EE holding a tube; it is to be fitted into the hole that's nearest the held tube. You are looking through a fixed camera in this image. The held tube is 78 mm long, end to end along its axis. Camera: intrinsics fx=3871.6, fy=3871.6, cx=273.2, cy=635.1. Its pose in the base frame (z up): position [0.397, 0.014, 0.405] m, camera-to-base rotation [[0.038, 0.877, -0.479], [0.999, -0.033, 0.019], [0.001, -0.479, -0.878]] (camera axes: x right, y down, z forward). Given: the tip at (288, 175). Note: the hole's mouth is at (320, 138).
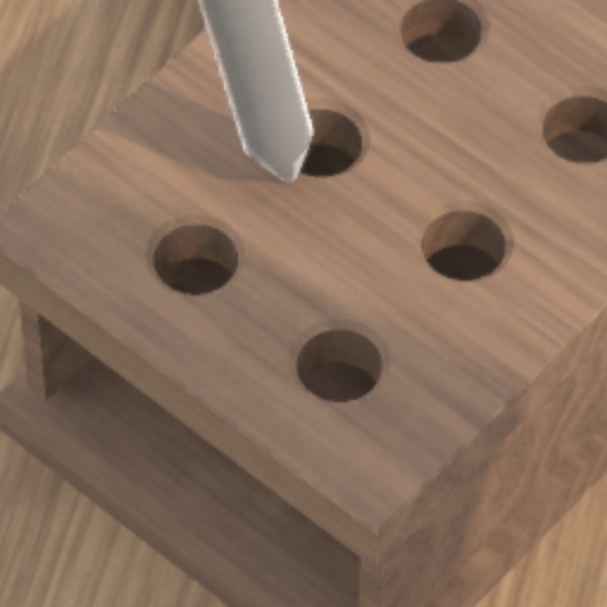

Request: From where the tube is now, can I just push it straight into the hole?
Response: Not yet. Swing the tube's tail end 11° right and 2° closer to the camera, pivoting on its tip. Move the tube 4 mm right and 5 mm farther from the camera. Then push it straight in.
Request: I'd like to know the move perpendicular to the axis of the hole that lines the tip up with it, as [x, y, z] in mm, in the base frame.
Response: [-5.3, 3.9, 0.0]
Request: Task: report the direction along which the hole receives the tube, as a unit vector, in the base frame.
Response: [0.00, 0.00, -1.00]
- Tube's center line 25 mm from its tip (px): (247, 34)
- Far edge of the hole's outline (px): (321, 104)
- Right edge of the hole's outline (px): (362, 139)
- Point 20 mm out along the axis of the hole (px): (322, 31)
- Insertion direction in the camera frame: [0.00, 0.48, 0.88]
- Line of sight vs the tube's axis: 39°
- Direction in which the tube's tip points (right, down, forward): [0.18, 0.51, 0.84]
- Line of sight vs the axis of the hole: 36°
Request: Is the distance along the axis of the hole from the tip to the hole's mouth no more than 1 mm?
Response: Yes
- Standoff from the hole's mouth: 0 mm
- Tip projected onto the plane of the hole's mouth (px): (288, 177)
